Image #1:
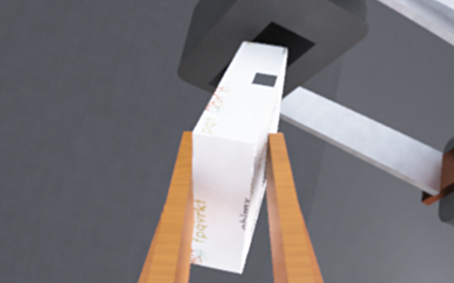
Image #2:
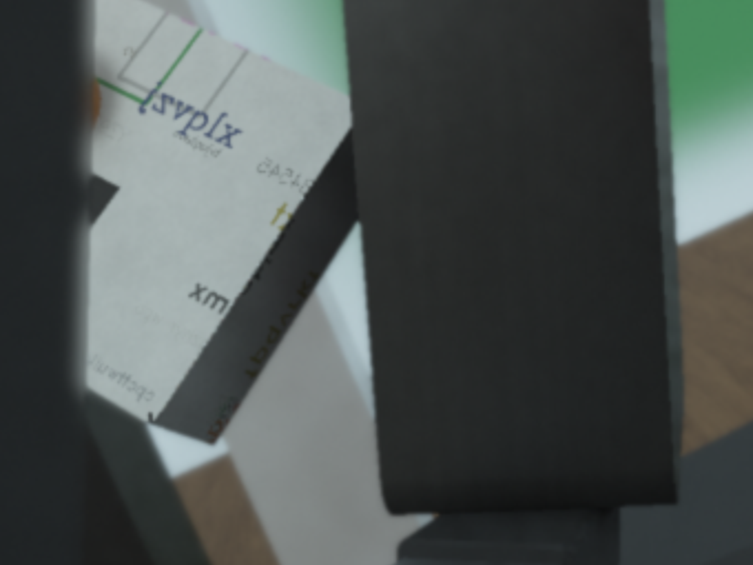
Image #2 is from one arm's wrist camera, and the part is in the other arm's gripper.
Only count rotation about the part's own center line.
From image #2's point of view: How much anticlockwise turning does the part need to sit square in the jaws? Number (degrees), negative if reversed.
-3
